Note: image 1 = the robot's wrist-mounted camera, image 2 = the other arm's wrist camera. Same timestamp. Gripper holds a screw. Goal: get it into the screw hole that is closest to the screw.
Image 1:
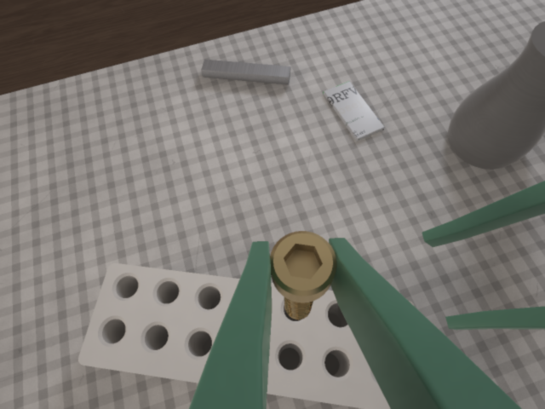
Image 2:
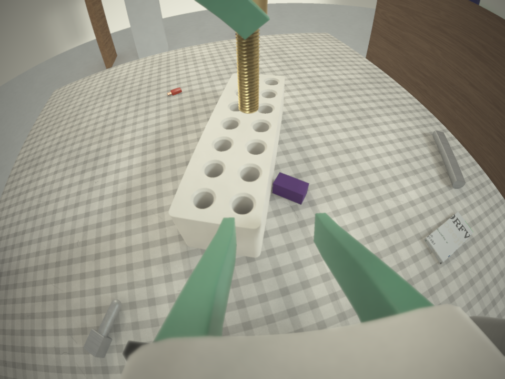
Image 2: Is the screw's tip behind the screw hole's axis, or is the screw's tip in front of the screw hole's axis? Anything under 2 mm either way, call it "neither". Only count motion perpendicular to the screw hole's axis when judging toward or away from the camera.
neither
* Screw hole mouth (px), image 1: (295, 308)
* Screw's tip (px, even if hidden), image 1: (298, 305)
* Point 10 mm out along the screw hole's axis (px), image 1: (295, 306)
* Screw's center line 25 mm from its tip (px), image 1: (299, 296)
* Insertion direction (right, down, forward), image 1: [0.04, 0.43, 0.90]
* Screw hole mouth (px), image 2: (255, 146)
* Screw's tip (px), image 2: (248, 108)
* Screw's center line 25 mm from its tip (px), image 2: (248, 80)
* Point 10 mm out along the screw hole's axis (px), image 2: (255, 138)
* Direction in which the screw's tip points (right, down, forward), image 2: [0.00, 0.61, 0.79]
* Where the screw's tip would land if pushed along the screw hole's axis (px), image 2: (250, 147)
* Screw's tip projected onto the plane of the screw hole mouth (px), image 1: (296, 315)
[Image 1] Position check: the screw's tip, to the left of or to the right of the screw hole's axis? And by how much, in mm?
Right, 0.4 mm
